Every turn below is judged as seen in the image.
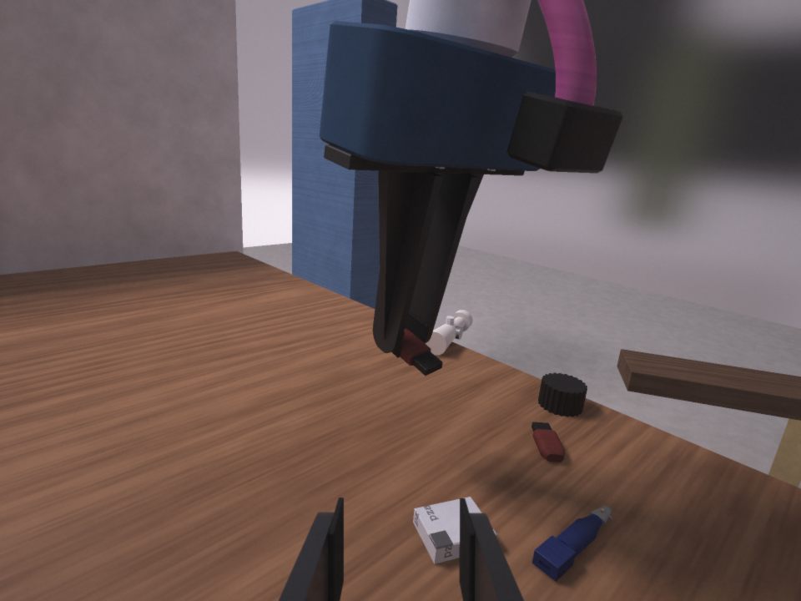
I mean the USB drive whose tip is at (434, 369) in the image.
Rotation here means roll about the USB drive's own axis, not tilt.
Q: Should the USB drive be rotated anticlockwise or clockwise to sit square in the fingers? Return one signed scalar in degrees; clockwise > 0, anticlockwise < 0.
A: 9.4
